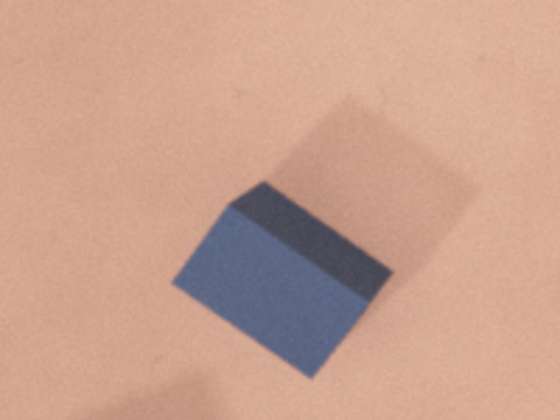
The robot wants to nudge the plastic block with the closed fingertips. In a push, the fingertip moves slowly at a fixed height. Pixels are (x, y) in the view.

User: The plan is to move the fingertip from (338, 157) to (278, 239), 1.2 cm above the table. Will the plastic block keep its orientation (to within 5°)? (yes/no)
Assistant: no
